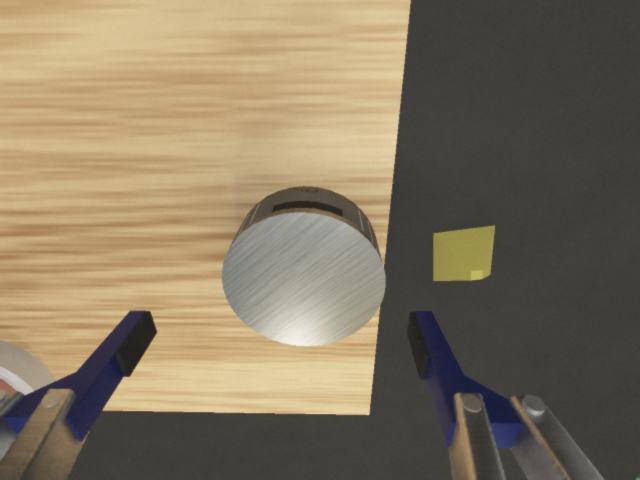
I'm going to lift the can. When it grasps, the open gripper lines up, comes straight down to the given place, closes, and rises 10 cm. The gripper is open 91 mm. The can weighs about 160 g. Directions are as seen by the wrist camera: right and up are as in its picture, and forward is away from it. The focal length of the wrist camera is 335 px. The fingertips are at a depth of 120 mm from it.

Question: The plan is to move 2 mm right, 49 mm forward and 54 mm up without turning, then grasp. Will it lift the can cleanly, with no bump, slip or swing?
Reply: No
